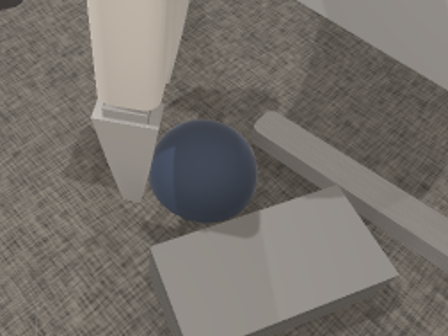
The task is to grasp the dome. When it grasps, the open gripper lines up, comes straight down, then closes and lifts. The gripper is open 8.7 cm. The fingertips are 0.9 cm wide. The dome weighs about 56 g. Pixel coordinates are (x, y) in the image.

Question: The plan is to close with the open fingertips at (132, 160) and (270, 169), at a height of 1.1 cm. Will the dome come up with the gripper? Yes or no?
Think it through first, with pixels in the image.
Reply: Way in: clear.
The fingers overlap it by 2.5 cm from their tips.
Width at the pads: 6.7 cm
Once gripped, the pads press on it about 20° from head-on.
Weight: about 56 g
Center of mass: (204, 162), 0.1 cm horizontally from the middle of where it's gripped
The pads can hold that.
Answer: Yes
